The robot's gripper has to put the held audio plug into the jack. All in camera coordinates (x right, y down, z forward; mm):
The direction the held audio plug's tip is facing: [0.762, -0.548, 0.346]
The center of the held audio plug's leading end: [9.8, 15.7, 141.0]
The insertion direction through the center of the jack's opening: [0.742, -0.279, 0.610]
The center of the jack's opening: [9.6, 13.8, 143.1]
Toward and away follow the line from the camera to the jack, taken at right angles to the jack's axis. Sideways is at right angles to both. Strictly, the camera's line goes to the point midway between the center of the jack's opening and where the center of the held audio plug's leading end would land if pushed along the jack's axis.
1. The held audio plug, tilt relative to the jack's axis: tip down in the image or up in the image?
up
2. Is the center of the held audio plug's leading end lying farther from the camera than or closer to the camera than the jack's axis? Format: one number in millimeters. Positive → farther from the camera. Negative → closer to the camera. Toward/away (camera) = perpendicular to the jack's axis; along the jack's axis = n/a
-1.1
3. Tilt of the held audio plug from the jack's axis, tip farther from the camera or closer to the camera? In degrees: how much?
closer, 19°
